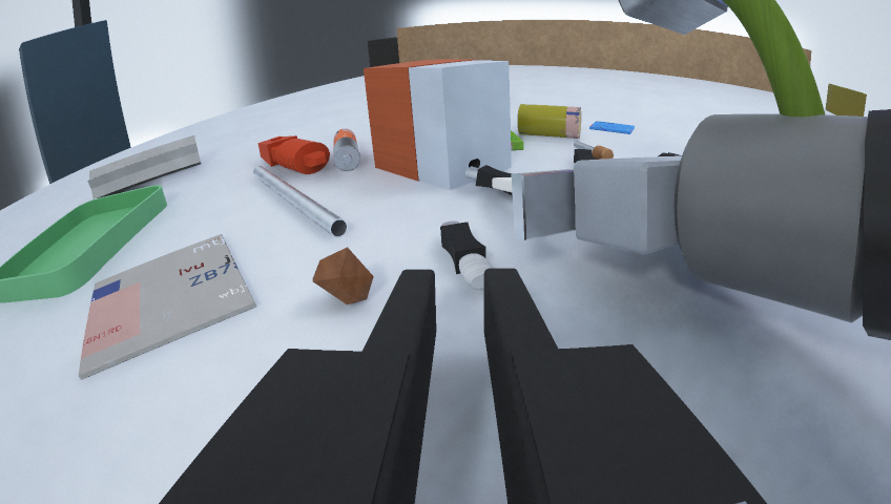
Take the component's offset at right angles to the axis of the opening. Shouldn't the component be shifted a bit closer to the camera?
No

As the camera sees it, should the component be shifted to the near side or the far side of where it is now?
the far side

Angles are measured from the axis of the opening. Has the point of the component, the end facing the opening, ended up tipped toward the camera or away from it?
Toward the camera

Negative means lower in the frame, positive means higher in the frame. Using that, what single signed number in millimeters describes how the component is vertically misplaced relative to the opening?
-4.8 mm
